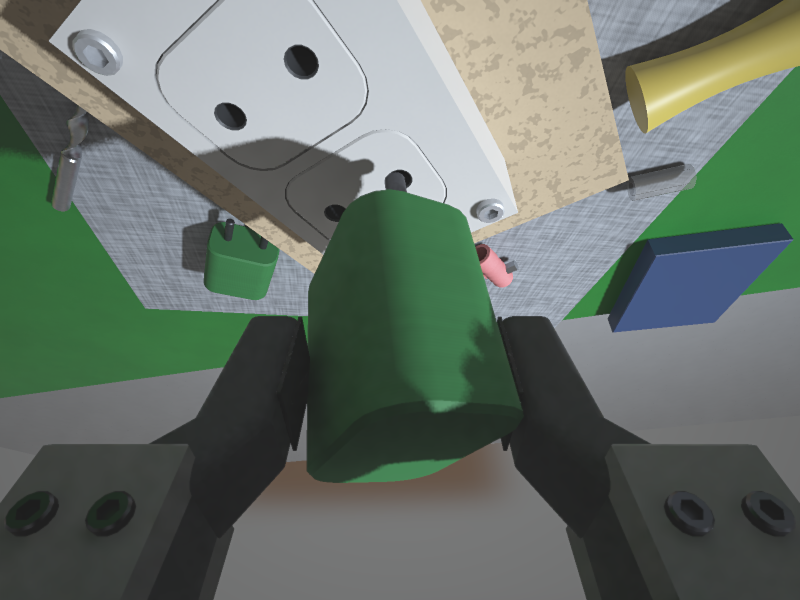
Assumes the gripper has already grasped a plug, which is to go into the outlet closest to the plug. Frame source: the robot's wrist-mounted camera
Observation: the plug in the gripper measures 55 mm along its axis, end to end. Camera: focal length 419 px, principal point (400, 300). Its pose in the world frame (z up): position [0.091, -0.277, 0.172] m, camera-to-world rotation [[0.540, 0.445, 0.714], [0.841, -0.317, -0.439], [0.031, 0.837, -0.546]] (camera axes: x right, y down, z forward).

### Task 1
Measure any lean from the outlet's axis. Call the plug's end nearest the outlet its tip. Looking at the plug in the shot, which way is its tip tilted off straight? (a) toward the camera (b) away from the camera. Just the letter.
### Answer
b

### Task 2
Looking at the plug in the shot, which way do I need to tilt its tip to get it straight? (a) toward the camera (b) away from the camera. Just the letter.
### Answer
a

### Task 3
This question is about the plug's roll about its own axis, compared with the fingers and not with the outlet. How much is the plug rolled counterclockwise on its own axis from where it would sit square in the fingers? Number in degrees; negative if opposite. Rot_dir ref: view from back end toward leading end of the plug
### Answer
-25
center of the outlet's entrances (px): (366, 197)
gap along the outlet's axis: 6.7 mm
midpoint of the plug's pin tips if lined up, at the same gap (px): (366, 217)

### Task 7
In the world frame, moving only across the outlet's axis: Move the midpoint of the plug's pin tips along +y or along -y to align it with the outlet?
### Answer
-y
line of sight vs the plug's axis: 43°

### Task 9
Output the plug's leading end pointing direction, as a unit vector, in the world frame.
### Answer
[-0.03, -0.08, -1.00]

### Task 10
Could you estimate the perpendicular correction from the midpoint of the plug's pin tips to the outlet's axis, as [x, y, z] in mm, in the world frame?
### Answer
[0.4, -3.4, 0.0]
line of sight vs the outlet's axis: 43°

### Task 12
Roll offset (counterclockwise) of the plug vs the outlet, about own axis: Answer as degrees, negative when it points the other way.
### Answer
32

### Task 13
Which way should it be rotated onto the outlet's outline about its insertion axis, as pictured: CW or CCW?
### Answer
CW
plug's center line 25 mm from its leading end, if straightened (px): (377, 301)

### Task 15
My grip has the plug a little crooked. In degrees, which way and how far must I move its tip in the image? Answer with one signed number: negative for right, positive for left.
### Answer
-5°

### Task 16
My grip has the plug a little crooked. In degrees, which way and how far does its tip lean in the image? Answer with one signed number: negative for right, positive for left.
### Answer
5°

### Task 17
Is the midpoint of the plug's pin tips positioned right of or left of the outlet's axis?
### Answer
right

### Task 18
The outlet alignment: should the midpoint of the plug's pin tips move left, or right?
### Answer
left
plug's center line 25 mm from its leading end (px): (387, 299)
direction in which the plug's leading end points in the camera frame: [-0.12, -0.82, 0.56]

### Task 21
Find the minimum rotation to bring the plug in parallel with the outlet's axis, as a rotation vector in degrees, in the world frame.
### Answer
[5, -1, 0]

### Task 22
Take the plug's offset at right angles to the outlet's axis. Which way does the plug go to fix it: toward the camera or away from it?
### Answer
Away from the camera, 2.4 mm.

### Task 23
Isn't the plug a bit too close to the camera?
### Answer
Yes

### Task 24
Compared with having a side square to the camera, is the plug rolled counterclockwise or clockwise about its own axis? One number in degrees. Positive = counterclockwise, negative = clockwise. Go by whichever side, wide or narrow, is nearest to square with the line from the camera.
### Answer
-28
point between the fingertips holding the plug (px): (399, 346)
